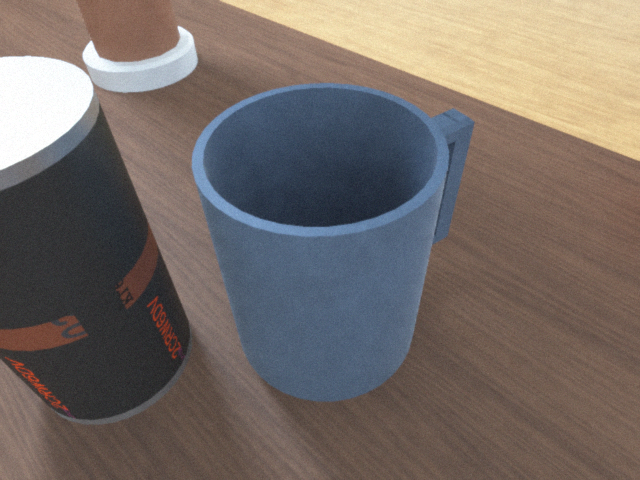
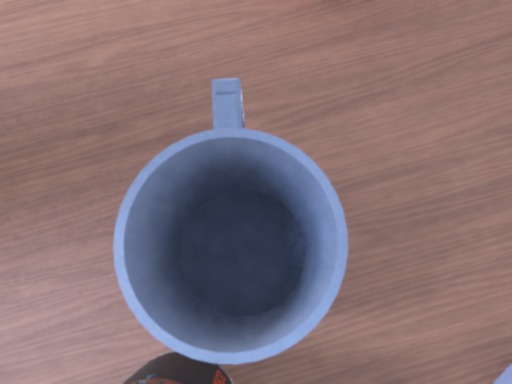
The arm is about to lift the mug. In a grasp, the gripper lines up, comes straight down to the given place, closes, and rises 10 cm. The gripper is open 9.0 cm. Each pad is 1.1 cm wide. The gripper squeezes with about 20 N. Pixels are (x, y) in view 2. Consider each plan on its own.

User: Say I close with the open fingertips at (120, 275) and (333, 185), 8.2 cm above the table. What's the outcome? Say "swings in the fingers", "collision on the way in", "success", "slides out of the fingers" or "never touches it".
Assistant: success

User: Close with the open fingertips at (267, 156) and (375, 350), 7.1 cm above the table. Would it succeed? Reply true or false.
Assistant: false

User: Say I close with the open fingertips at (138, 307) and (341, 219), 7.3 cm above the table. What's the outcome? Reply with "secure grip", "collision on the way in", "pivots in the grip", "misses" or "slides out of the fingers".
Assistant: secure grip

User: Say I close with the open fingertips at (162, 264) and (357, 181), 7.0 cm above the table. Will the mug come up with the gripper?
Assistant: No.

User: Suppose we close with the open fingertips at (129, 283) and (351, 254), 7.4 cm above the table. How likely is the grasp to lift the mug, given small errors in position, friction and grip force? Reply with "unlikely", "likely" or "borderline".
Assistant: likely

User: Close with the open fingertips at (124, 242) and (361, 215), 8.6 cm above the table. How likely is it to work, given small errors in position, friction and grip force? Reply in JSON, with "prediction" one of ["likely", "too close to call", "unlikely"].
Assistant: {"prediction": "too close to call"}

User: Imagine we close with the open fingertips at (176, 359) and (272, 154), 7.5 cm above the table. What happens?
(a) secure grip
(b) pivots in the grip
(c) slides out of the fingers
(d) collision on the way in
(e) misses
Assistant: d
